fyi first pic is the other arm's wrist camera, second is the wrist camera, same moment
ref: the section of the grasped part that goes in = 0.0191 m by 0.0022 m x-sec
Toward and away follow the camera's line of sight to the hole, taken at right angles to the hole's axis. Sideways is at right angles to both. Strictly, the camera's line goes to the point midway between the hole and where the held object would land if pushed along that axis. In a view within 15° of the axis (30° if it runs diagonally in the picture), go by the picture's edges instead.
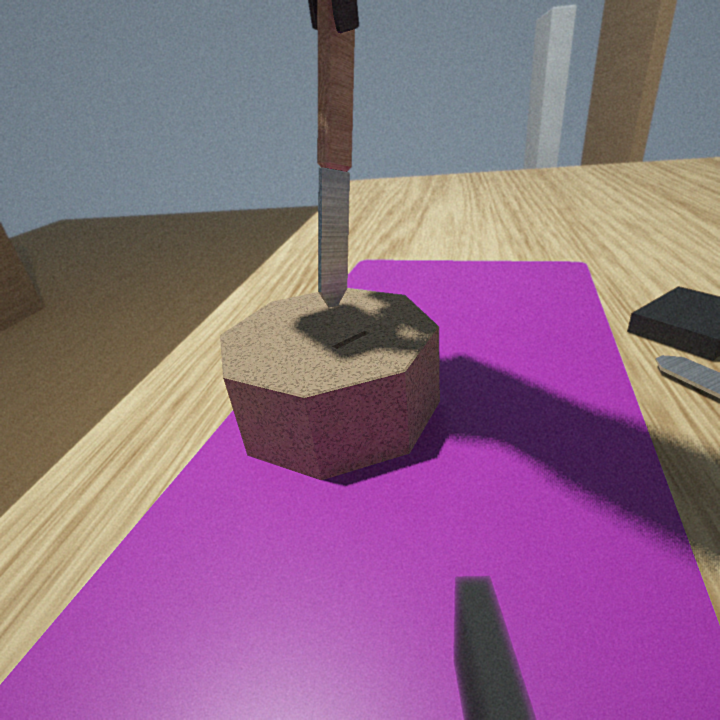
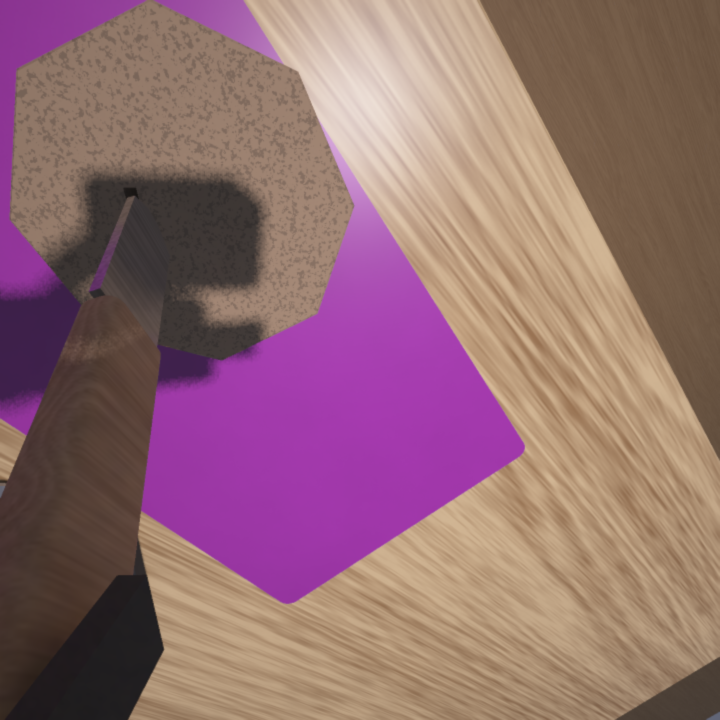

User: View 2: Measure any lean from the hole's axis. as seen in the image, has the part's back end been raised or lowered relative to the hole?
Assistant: it's been lowered.
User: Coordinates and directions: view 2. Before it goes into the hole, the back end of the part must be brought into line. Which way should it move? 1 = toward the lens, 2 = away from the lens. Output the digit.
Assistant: 2
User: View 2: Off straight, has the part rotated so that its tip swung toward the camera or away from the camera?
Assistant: Away from the camera
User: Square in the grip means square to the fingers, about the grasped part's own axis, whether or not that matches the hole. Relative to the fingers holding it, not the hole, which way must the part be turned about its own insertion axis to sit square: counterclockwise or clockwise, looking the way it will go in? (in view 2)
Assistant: Clockwise
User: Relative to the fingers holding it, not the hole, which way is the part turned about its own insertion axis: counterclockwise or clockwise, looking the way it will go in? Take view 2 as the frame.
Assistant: Counterclockwise
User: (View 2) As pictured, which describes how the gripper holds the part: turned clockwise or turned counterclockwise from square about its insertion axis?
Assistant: It's held turned counterclockwise from square.
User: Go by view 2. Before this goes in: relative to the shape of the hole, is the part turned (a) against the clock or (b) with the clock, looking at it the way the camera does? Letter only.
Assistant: a
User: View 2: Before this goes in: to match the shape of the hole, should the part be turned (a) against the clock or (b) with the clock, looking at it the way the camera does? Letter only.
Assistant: b
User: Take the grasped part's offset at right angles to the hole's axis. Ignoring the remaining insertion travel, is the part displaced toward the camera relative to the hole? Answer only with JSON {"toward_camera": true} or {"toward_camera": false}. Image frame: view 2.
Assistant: {"toward_camera": true}
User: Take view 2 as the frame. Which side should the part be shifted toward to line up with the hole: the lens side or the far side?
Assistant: the far side
